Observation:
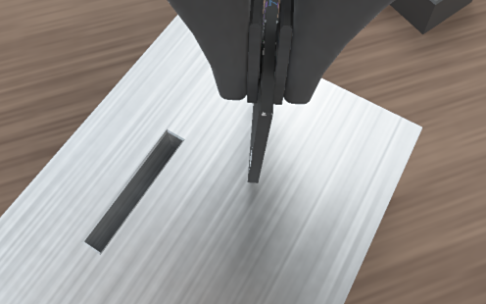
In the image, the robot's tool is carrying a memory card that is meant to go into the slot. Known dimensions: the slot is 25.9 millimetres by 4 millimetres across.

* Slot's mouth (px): (136, 187)
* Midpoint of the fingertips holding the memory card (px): (266, 77)
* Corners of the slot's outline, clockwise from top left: (167, 131), (182, 140), (100, 252), (83, 241)
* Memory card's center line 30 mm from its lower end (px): (268, 50)
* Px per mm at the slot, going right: 5.3
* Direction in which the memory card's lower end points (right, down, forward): [-0.10, 0.54, 0.83]
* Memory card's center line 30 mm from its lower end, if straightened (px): (255, 42)
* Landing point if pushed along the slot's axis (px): (256, 131)
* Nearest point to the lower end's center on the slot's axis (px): (133, 182)
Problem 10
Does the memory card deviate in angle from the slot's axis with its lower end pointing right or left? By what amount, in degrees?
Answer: Left, 3 degrees
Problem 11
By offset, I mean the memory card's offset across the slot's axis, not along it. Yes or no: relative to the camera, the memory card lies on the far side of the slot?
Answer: Yes
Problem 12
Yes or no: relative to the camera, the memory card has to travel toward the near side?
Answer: Yes
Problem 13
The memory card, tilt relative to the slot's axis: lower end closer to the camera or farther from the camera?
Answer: Farther
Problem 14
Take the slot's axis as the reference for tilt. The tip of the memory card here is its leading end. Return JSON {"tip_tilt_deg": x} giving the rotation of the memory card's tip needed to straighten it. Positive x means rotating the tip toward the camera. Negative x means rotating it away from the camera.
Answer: {"tip_tilt_deg": 4}
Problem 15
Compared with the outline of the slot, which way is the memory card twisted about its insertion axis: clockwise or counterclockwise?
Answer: It's twisted counterclockwise.
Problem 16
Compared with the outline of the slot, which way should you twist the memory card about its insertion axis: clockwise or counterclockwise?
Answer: Twist it clockwise.
